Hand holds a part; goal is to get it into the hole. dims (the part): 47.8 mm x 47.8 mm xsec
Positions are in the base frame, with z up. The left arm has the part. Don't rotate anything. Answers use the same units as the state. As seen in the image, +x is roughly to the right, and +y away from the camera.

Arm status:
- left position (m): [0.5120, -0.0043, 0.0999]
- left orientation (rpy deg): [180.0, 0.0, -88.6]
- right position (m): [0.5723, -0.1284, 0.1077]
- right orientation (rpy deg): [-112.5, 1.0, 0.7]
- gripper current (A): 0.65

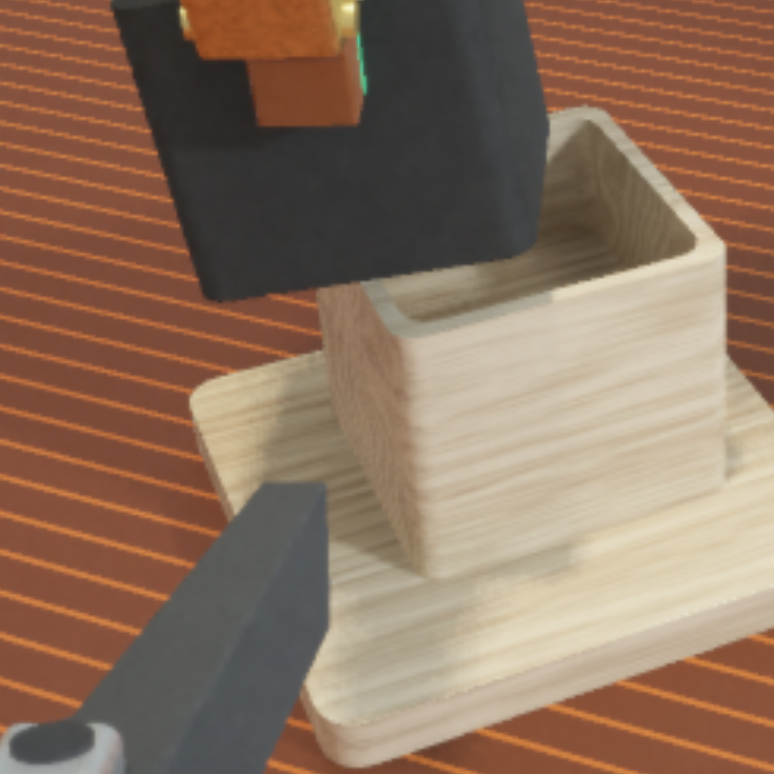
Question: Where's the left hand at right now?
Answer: [0.5120, -0.0043, 0.0999]
